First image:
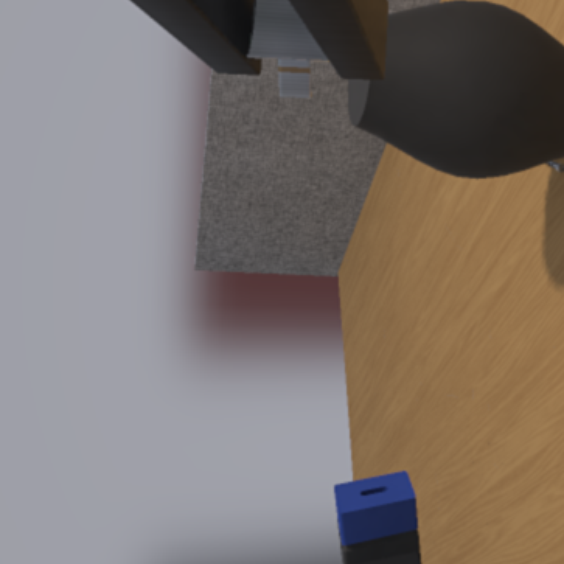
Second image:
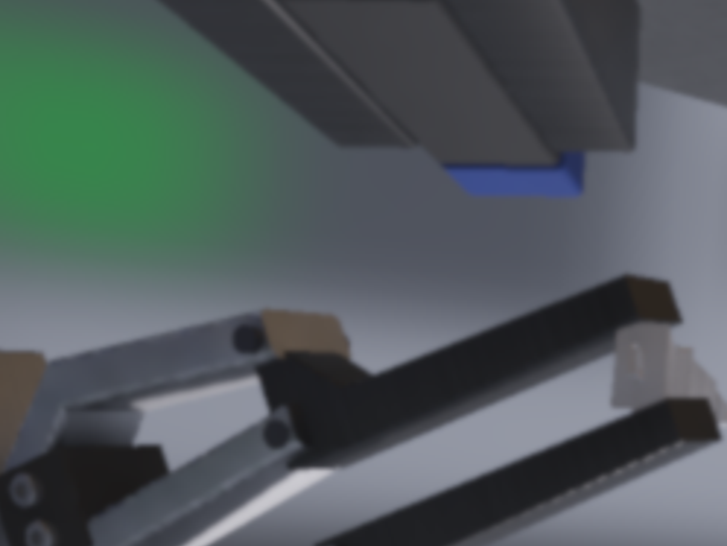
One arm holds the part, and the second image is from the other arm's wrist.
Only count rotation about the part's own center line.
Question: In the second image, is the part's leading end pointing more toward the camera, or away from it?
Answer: Toward
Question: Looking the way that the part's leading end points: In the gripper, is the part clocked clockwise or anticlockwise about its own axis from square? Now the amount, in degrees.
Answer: Anticlockwise, 23.5°
